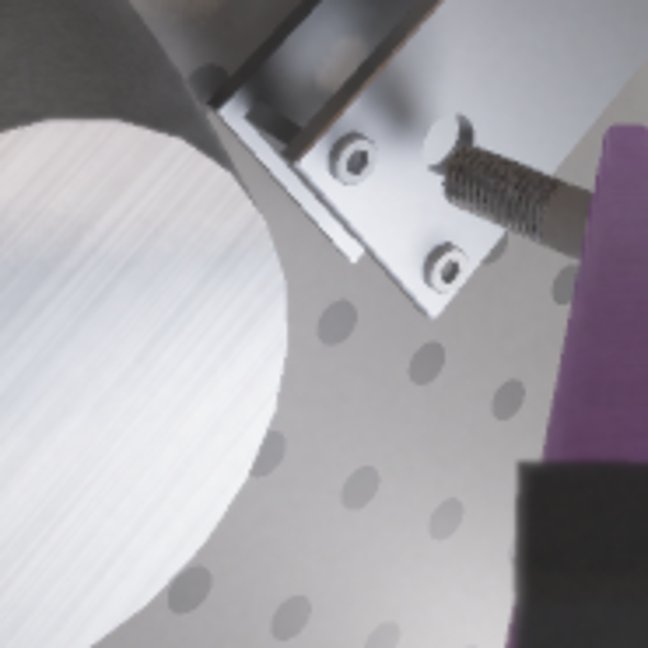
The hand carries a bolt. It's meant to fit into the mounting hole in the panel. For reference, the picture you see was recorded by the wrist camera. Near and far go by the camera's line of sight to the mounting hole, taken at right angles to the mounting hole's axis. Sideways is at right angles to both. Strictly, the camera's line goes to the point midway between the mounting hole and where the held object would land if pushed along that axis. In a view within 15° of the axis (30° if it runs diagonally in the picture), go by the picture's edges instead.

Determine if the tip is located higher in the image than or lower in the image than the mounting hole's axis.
Lower
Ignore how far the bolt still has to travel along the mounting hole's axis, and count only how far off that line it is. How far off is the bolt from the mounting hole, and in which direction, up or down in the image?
2.4 mm down
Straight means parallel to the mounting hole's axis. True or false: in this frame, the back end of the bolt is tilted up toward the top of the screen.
True
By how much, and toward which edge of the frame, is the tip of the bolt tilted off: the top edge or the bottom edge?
5.7° toward the bottom edge
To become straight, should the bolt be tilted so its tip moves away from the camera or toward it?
It should be tilted so its tip moves away from the camera.
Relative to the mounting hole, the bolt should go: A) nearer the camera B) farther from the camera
B
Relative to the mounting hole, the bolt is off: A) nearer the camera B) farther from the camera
A
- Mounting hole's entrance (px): x=449, y=144
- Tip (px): x=463, y=174
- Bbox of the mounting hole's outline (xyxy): [422, 113, 474, 175]
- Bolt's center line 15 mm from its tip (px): x=553, y=212
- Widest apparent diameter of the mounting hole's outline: 65 px
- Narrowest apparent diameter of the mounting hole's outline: 47 px
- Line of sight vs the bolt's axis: 49.8 degrees
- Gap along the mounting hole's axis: 7.6 mm
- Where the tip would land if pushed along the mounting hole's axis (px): x=427, y=153
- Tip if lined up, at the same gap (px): x=484, y=164
